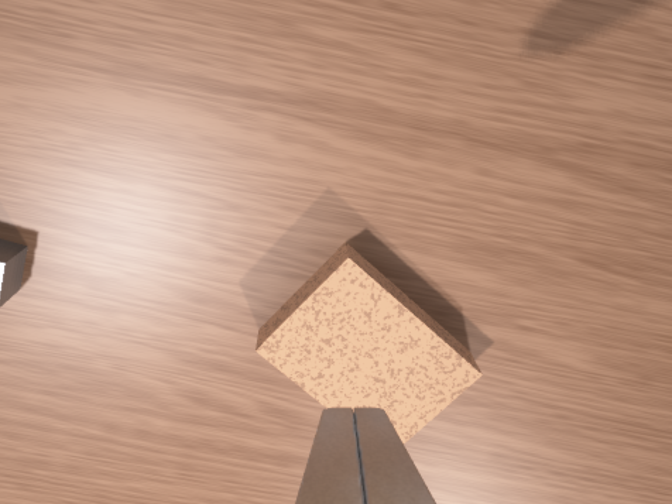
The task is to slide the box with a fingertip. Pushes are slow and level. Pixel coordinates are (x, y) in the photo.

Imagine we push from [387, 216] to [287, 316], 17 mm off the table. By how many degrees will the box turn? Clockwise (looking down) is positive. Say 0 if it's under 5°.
-37
